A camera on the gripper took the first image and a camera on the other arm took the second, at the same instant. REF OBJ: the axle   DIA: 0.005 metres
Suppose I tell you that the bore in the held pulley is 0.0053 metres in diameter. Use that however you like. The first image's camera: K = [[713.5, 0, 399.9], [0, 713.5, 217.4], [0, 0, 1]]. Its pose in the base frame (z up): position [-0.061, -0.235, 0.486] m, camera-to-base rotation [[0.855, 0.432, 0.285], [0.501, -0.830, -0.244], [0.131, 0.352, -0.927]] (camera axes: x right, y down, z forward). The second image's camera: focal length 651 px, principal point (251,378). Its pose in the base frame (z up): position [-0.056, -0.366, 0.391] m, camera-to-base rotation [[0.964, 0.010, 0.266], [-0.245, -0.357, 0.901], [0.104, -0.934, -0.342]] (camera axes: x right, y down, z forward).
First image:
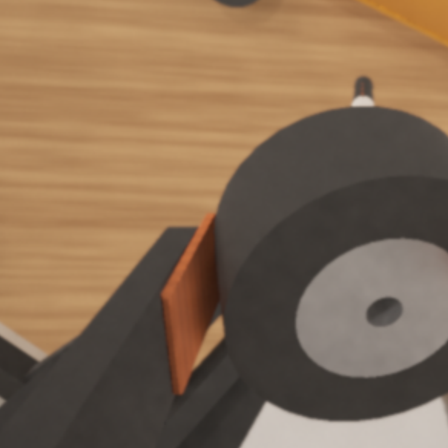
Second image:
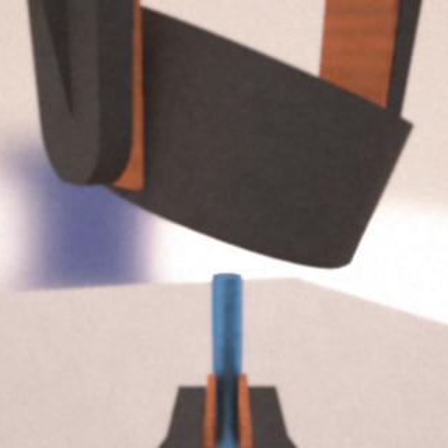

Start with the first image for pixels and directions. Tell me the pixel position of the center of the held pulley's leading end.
(350,226)
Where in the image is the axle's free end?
(360,208)
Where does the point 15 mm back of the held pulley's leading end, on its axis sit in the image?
(373,284)
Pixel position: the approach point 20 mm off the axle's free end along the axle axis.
(359,249)
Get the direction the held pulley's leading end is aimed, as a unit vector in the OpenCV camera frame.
[-0.27, -0.54, 0.80]
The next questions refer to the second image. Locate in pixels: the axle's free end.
(227,274)
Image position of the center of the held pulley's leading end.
(219,212)
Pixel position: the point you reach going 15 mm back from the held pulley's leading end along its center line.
(255,111)
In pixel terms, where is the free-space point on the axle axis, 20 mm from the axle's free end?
(226,139)
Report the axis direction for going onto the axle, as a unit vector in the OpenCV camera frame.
[-0.01, 0.93, 0.37]
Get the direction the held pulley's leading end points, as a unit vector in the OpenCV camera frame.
[-0.36, 0.86, 0.37]
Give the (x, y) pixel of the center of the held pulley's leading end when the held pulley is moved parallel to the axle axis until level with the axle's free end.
(220,276)
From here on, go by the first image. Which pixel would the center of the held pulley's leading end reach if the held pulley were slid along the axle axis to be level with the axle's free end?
(352,208)
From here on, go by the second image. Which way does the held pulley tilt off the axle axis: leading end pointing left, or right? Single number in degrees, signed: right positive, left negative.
-20
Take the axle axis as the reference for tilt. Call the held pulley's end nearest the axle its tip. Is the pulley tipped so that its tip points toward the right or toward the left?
Its tip points toward the left.
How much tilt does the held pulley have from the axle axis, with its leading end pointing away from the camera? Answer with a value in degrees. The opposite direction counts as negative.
3
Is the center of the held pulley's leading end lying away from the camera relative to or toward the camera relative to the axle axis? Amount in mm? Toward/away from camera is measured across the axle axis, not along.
1.0 mm toward
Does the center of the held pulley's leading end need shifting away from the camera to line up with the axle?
yes
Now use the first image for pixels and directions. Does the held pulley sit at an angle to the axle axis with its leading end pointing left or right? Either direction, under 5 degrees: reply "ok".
left
